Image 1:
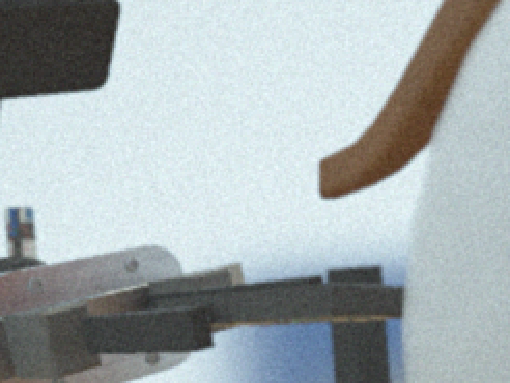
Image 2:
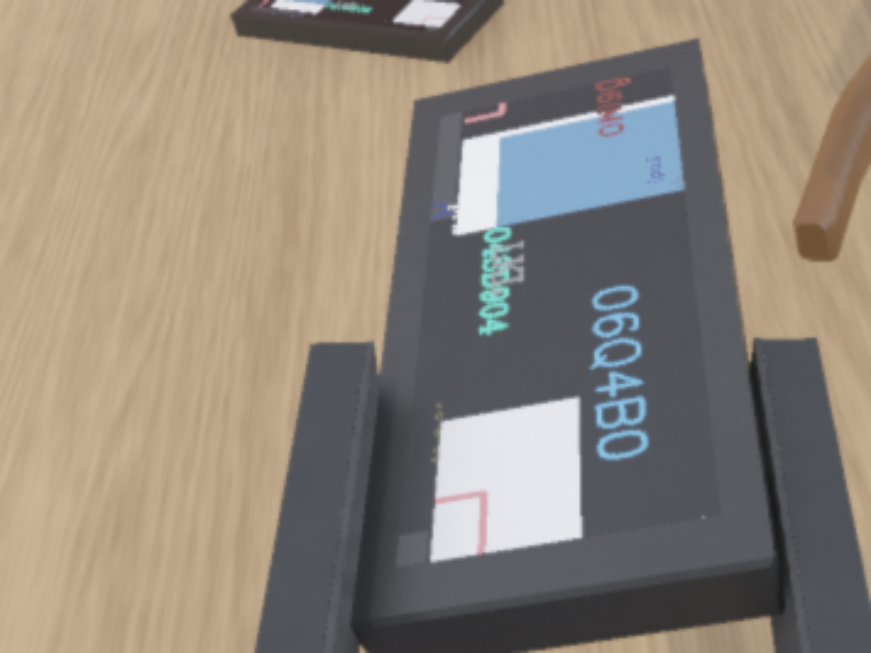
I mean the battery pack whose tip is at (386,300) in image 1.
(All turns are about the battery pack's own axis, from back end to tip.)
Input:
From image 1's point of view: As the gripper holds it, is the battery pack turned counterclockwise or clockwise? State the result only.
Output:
clockwise
